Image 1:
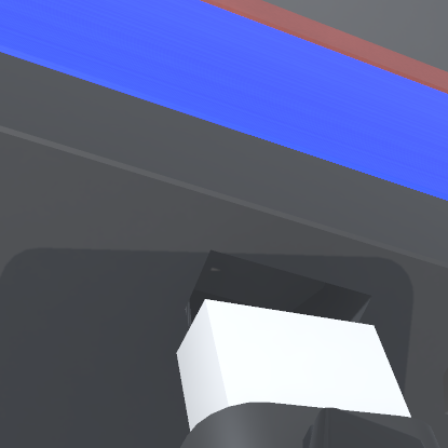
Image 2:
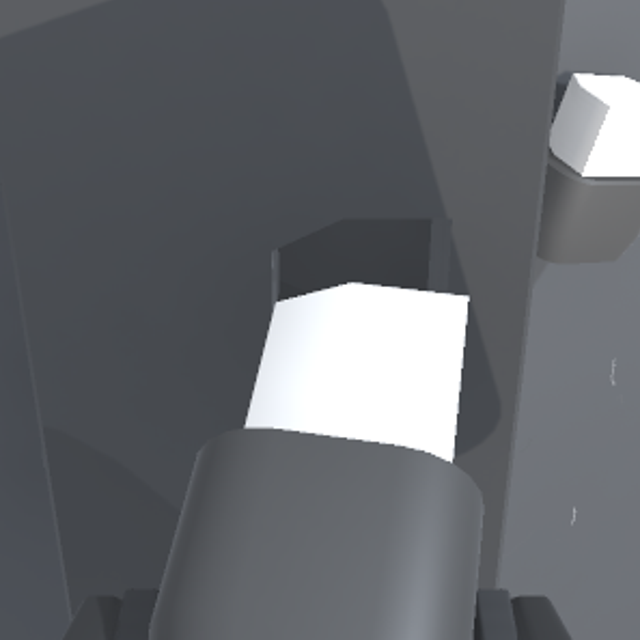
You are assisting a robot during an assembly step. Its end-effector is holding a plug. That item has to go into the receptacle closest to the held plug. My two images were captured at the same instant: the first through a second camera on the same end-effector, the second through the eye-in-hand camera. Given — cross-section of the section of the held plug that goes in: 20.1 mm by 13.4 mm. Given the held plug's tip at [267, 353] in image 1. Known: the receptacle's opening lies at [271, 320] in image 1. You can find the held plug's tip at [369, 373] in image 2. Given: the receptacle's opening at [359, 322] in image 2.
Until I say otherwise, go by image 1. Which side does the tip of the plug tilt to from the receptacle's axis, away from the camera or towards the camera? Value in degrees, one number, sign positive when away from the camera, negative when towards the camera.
-13

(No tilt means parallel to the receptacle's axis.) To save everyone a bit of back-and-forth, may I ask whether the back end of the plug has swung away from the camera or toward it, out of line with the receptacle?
Away
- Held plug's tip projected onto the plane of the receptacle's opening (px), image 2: [365, 305]
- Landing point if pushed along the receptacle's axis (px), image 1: [259, 313]
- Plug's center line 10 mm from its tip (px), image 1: [288, 429]

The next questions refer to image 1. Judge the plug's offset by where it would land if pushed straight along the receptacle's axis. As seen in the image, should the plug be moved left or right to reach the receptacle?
Right

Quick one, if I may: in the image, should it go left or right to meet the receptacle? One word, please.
right
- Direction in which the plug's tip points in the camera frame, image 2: [0.17, -0.66, 0.73]
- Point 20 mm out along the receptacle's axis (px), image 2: [367, 523]

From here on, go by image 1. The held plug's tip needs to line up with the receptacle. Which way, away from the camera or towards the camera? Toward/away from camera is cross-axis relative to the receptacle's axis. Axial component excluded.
Away

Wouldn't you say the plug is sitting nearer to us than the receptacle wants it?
Yes
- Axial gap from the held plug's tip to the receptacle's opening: 7.7 mm

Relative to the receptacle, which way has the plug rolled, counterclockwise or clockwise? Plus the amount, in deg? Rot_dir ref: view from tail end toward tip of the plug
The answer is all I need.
0°

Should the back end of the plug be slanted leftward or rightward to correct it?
It should be slanted leftward.
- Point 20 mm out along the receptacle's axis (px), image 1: [298, 438]
